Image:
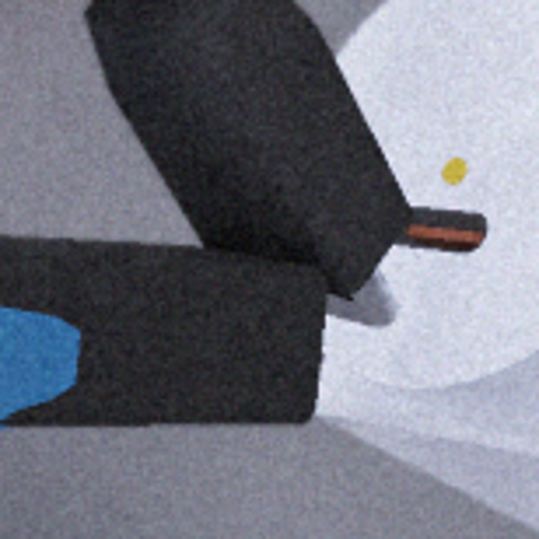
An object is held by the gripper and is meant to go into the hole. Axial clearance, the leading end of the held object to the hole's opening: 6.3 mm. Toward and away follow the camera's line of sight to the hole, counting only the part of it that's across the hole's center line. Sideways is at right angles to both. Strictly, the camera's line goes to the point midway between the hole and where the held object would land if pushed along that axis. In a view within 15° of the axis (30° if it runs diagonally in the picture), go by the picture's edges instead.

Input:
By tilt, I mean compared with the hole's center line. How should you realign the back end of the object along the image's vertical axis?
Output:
Tilt it down
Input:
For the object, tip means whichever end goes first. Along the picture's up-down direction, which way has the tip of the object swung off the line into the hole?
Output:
Downward
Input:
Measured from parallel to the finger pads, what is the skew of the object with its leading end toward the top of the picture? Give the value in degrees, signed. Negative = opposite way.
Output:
-41
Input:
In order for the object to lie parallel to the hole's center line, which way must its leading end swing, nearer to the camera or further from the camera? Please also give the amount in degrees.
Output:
0°
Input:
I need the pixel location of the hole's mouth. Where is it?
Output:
(437, 229)
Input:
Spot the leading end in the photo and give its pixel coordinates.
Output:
(350, 307)
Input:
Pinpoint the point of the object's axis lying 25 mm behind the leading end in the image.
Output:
(202, 41)
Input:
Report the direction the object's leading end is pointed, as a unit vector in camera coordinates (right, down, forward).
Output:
[0.39, 0.65, 0.65]
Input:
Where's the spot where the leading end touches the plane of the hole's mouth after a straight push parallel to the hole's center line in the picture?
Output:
(405, 339)
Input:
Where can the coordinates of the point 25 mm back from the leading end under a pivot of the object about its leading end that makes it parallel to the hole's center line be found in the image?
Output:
(99, 161)
